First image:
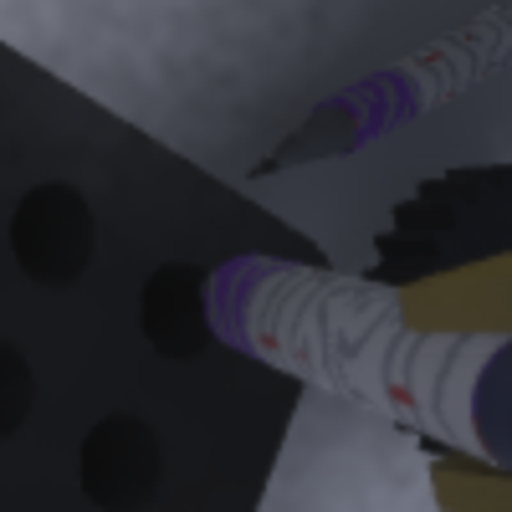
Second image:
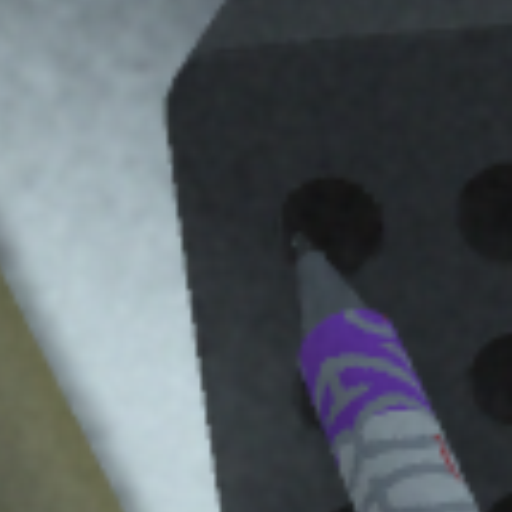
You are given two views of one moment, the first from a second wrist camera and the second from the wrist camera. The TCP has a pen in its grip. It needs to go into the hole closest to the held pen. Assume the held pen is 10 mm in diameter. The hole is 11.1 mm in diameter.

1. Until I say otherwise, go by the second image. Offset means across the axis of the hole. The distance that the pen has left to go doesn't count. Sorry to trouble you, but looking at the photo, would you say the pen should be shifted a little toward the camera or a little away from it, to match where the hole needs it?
toward
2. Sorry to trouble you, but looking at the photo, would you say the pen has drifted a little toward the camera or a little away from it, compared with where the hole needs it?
away
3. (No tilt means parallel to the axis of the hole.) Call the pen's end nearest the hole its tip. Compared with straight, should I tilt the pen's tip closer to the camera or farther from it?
Farther from the camera.
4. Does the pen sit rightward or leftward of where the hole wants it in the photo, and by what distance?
Leftward, 2.9 mm
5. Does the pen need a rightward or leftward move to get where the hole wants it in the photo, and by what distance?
Rightward, 2.9 mm
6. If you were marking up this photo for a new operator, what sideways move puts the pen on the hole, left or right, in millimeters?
Right, 2.9 mm
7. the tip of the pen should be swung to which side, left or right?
right
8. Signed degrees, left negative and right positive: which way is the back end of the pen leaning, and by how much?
+21°
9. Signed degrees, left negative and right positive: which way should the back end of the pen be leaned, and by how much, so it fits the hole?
-21°
